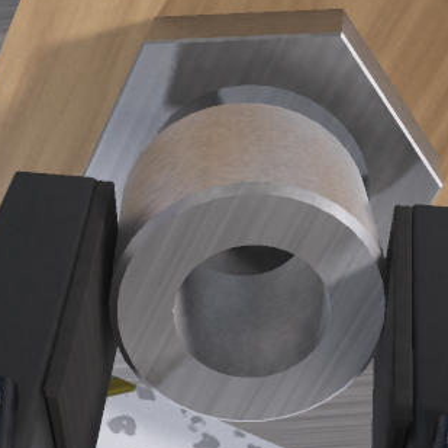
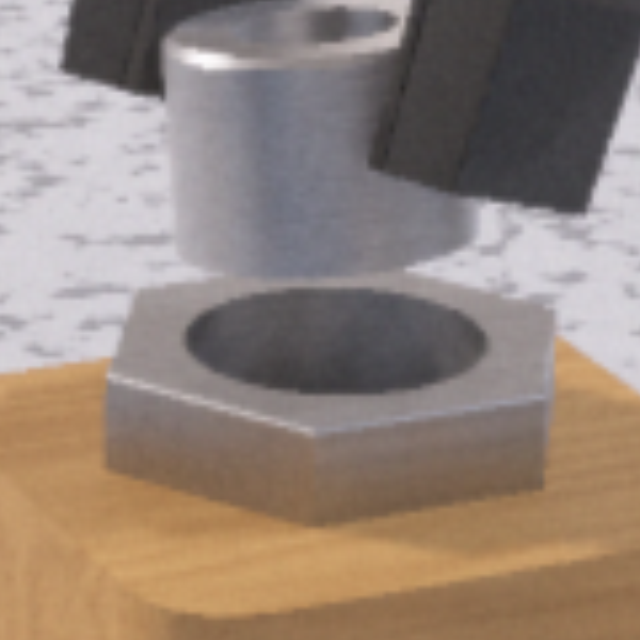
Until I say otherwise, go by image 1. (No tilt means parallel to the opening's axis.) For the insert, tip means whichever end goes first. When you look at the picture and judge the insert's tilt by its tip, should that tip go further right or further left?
The tip should go further right.

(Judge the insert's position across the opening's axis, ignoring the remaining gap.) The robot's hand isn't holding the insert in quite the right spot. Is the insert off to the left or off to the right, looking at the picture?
It's off to the left.

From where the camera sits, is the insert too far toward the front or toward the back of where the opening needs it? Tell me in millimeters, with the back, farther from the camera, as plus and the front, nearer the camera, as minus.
-2.3 mm

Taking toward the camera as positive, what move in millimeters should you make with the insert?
-2.3 mm
